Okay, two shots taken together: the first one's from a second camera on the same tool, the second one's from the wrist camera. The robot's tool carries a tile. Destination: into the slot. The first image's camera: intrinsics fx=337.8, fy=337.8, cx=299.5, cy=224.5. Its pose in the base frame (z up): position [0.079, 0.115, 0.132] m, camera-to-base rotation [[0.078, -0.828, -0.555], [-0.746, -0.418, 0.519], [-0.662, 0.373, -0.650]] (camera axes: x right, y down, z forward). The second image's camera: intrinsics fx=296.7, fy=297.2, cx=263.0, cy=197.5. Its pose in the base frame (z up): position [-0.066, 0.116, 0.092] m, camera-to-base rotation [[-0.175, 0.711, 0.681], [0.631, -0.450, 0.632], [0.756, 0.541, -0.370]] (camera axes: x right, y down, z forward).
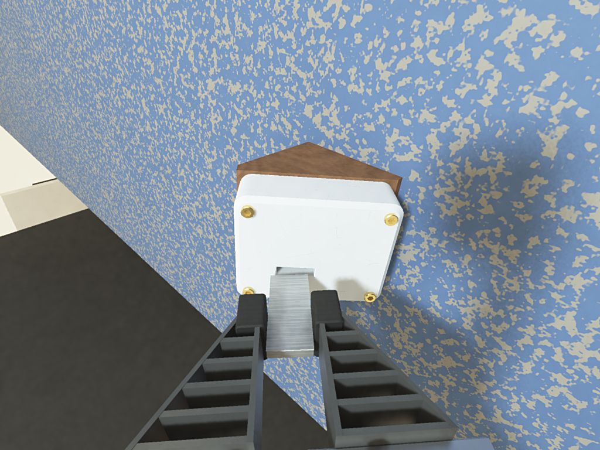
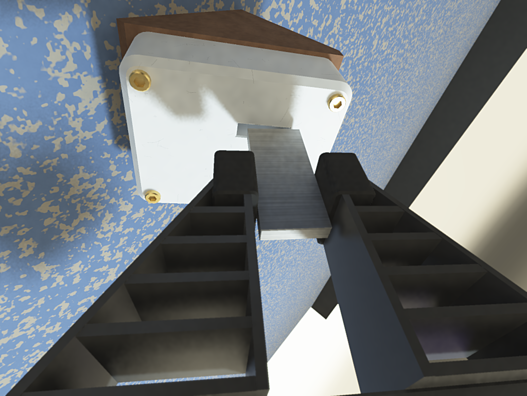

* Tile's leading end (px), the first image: (289, 277)
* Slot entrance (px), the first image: (295, 271)
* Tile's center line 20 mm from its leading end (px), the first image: (289, 313)
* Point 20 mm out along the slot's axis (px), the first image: (296, 307)
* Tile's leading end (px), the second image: (273, 133)
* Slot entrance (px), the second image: (263, 132)
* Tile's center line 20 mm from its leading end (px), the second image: (283, 178)
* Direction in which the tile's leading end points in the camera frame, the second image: [-0.11, -0.73, 0.68]
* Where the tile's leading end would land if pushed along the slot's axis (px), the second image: (271, 129)
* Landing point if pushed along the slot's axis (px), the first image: (289, 274)
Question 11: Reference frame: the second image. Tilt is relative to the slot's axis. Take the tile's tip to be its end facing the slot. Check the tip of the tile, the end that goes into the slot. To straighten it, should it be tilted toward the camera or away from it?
Away from it
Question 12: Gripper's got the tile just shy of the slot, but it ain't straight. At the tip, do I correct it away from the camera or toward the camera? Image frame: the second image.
Away
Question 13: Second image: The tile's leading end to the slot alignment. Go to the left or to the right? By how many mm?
2.9 mm left
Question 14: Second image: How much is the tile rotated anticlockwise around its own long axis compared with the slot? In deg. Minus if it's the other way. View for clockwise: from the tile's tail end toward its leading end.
+5
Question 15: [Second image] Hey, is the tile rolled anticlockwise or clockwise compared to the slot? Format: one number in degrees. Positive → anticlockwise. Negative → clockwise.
+5
